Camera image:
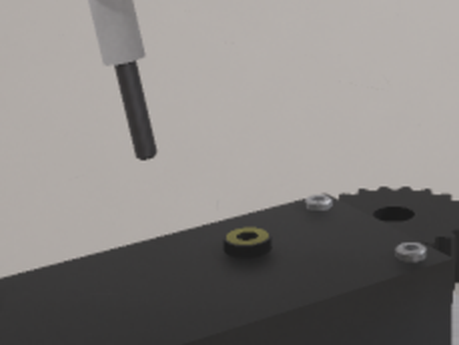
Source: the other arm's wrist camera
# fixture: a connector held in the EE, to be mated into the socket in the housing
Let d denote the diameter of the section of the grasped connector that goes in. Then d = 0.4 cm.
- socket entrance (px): [247, 236]
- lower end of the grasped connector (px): [147, 157]
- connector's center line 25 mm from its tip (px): [115, 20]
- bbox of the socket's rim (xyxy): [236, 231, 258, 240]
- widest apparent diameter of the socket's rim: 22 px
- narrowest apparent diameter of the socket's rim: 9 px
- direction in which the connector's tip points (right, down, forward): [0.19, 0.94, 0.30]
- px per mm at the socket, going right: 5.2
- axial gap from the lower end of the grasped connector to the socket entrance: 18.9 mm
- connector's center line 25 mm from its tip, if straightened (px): [134, 19]
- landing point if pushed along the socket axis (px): [156, 254]

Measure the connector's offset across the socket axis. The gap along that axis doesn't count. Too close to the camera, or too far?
Too close.

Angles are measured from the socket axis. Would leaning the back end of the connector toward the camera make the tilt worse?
No

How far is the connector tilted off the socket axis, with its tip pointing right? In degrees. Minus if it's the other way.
8

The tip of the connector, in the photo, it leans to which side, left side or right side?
right

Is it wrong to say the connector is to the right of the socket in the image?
Yes
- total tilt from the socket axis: 9 degrees
